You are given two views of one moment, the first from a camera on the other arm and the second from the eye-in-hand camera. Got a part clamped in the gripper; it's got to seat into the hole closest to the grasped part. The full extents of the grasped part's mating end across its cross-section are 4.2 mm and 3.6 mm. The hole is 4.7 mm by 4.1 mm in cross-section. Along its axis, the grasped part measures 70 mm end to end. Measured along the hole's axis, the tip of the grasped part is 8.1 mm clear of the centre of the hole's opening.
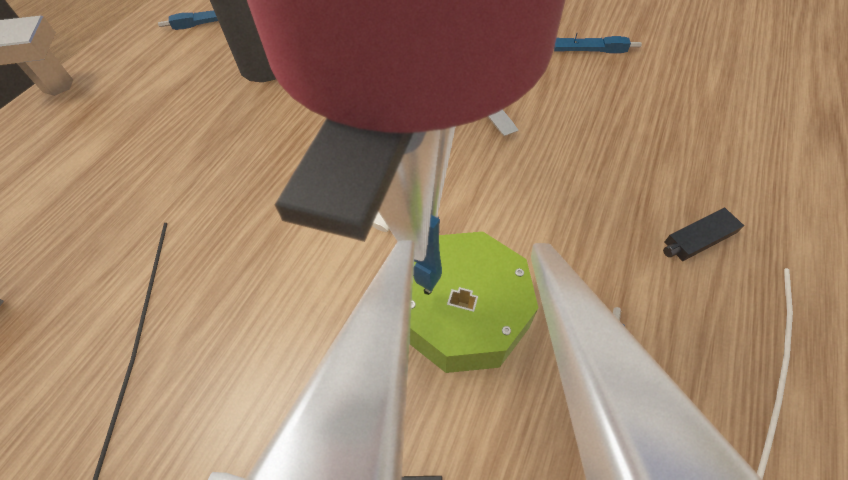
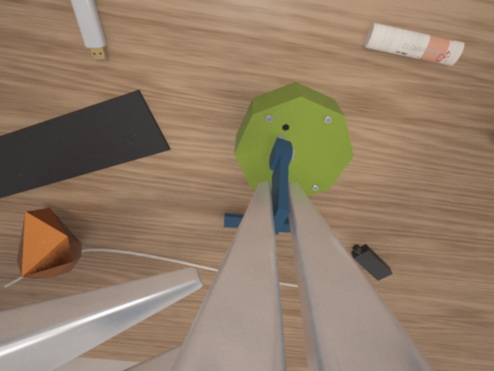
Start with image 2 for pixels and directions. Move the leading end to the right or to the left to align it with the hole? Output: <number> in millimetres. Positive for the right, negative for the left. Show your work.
Leading end at (281, 136), hole at (285, 127)
Gap along the axis ≈ 8.1 mm
Pushed straight in, it lands at (280, 130)
Its miss has a component of 5.6 px to the left
Scale that way ≈ 1.73 px/mm
Offset = 5.6 / 1.73 = 3.2 mm
Final answer: 3.2
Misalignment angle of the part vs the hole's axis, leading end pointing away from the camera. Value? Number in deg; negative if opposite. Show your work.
If it were straight, the part would be seen about 28° from end-on
It's seen about 27° from end-on
Its tail end leans 28 - 27 = 1° nearer to the camera, so its leading end points further from the camera
Final answer: 1
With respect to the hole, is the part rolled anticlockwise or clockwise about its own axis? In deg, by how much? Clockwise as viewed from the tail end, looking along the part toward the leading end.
Unclear from this view: somewhere between 40° clockwise and 8° clockwise. I'd look again from closer, or from another side.
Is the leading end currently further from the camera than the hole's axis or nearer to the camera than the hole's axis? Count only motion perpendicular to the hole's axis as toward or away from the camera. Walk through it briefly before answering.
Image 2: leading end at (281, 136), hole at (285, 127)
Image 1: leading end at (429, 289), hole at (427, 291)
Let g be the gap along the axis, d the offset away from image 2's camera, and s the offset to the right in image 2
s ≈ -3.3 mm
In image 2 it looks 4.5 mm out along the axis: 0.44 g + 0.9 d + 0.02 s = 4.5
In image 1 it looks 0.9 mm across the axis (right is positive): 1.0 d + 0.08 s = 0.9
Solving: g = 8.0 mm, d = 1.2 mm
Final answer: further
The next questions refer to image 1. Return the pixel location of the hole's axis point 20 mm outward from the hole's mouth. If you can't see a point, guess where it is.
(427, 271)
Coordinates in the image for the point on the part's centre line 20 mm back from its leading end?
(427, 273)
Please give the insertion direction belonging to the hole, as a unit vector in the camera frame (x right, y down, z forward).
[0.02, 0.53, 0.85]
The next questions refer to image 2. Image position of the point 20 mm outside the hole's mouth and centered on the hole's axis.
(289, 144)
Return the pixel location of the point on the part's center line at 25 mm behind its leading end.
(280, 159)
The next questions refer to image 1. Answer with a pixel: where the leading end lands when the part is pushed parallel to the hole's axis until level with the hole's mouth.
(429, 296)
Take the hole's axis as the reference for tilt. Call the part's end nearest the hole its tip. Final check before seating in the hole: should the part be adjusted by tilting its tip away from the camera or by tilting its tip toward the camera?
It should be adjusted by tilting its tip 5° toward the camera.
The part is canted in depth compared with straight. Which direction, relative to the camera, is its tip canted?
Away from the camera
